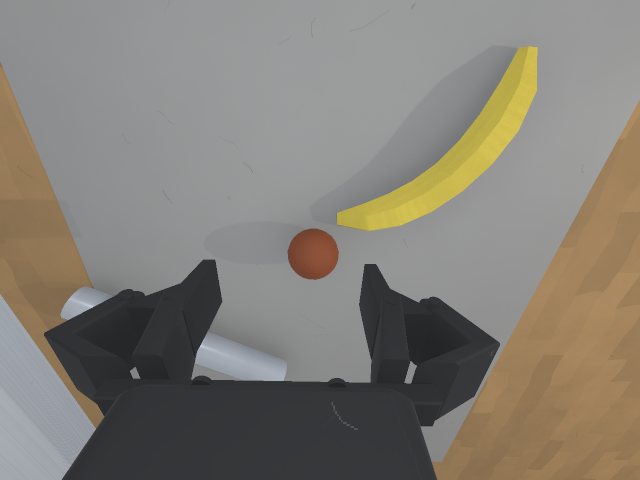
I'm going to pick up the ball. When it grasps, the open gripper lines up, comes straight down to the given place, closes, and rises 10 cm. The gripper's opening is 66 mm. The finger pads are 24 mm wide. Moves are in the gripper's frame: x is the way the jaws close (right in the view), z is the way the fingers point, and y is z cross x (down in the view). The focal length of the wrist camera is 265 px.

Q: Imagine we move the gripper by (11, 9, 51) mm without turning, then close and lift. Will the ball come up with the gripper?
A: No

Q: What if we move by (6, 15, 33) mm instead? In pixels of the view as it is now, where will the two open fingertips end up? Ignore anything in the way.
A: (251, 268) and (361, 271)

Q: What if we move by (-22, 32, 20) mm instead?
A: (200, 304) and (313, 307)

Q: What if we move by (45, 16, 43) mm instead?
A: (316, 263) and (418, 266)
